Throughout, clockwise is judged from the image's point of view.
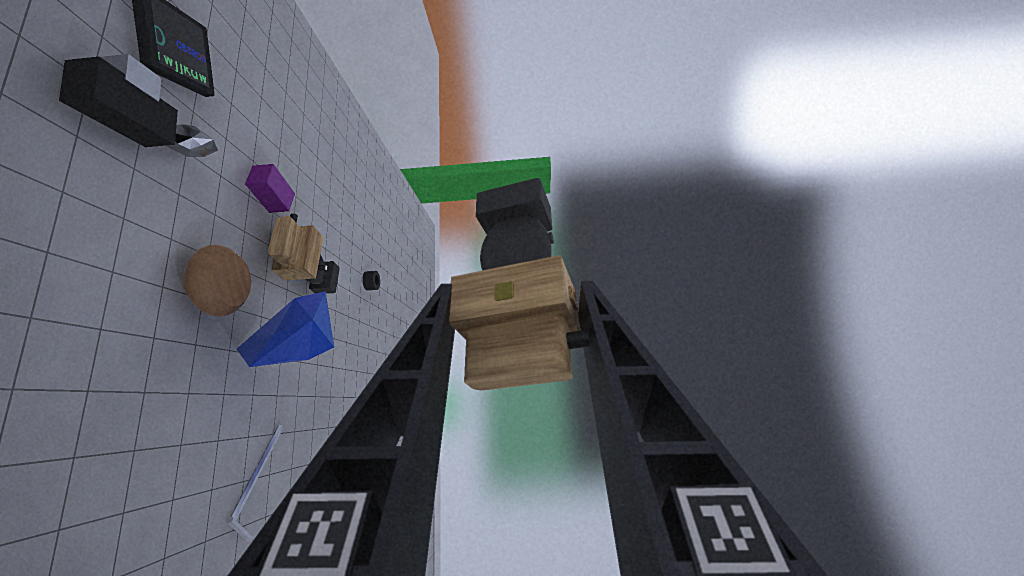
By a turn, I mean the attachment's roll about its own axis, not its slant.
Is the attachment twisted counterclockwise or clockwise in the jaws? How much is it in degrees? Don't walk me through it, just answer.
17° counterclockwise
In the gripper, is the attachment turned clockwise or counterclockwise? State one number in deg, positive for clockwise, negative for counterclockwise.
-17
